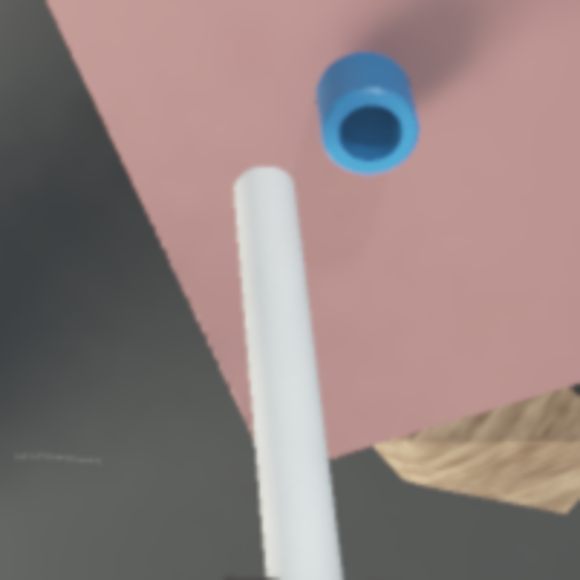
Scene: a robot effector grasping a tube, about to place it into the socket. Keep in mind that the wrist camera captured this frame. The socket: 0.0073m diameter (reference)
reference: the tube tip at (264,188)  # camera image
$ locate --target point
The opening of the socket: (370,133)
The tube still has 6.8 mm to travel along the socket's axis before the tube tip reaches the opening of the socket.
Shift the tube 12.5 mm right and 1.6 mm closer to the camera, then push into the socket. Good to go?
Not yet. Swing the tube's rear end 14 degrees closer to the camera, pivoting on its leading end. Then make that move, and push it straight in.

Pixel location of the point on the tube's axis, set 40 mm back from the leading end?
(295,492)

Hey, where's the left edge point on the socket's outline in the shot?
(338,137)

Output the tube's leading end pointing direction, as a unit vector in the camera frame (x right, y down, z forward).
[-0.02, -0.61, 0.79]

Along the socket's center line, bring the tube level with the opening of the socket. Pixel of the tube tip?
(262,158)
